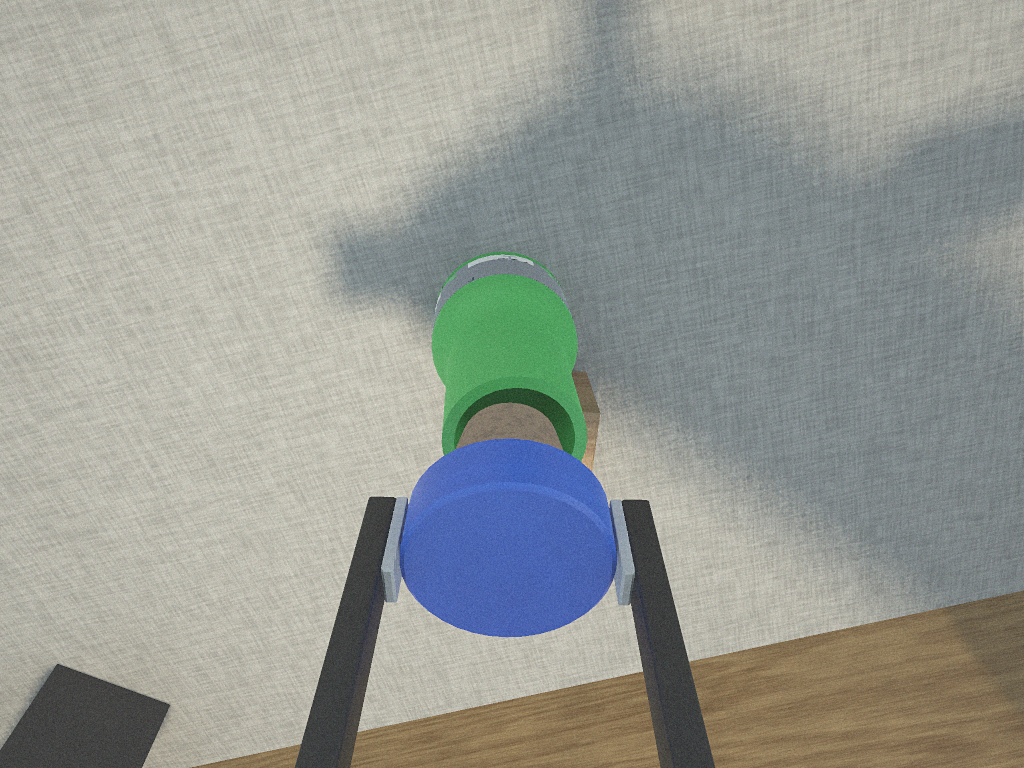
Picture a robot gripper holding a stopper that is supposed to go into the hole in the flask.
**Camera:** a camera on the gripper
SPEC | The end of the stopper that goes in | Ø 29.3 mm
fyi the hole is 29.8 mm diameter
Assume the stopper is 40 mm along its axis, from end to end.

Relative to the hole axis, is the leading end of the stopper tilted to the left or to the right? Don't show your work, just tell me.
Right
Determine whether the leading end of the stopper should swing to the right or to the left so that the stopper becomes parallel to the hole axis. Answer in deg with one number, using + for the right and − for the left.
-4
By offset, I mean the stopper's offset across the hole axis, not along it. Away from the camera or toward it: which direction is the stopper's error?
Toward the camera.
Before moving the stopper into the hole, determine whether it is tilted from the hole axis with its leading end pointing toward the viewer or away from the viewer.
Toward
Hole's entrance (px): (514, 441)
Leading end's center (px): (509, 442)
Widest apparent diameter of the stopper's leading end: 95 px
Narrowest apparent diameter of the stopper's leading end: 76 px
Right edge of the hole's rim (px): (575, 435)
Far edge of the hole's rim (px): (519, 490)
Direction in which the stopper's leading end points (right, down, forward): [0.00, -0.53, 0.85]
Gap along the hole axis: 4.8 mm
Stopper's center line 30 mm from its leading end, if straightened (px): (517, 523)
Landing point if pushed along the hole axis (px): (508, 431)
